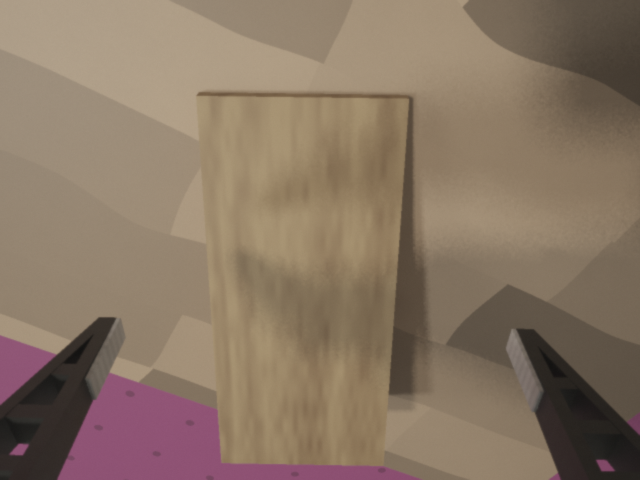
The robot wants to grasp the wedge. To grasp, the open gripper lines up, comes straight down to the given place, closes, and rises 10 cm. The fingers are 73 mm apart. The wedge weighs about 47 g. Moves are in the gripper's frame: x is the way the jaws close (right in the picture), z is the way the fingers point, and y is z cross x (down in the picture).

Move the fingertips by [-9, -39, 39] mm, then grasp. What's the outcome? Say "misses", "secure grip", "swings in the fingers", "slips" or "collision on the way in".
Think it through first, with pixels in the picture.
Open fingertips: [111, 64] and [454, 74]
Their height above the table: 9 mm
Way in: clear.
Between the pads: nothing. They close 33 mm to the side of it.
Answer: misses

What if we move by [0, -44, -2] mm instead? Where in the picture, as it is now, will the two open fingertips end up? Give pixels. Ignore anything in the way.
[60, 105] and [583, 120]

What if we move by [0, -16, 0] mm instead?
[106, 258] and [529, 270]

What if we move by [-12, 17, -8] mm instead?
[61, 421] and [437, 431]

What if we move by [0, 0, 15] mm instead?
[147, 279] and [487, 288]

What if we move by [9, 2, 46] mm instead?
[214, 215] and [488, 222]
